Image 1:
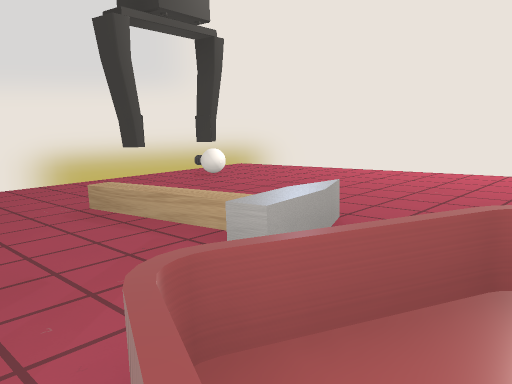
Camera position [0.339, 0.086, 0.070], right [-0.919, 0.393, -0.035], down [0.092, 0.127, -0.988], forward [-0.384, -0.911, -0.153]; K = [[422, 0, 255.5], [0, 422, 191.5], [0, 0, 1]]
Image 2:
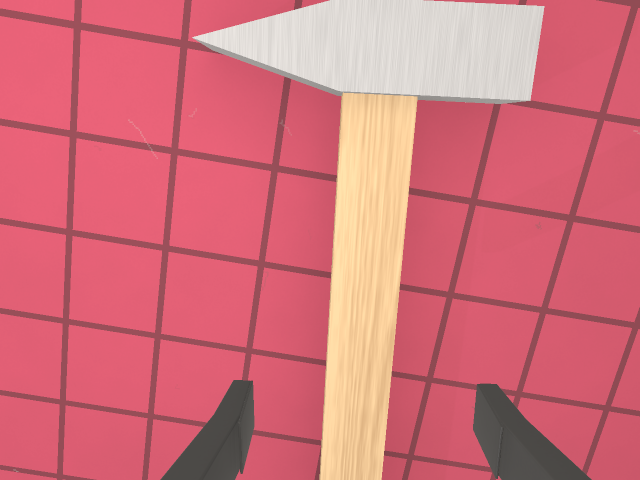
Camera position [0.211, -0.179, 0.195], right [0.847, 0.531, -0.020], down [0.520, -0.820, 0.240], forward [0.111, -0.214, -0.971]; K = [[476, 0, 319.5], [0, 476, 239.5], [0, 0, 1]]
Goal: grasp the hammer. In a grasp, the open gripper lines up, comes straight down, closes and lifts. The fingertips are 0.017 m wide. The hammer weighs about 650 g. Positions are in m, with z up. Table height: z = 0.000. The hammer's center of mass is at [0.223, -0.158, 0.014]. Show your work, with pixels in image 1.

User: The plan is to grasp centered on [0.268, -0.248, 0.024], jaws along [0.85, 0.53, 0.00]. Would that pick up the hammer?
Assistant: Open fingertips: [141, 194] and [205, 182]
Their height above the table: 0.024 m
Way in: clear.
Between the pads: nothing. They close 0.002 m short of it.
Answer: No.
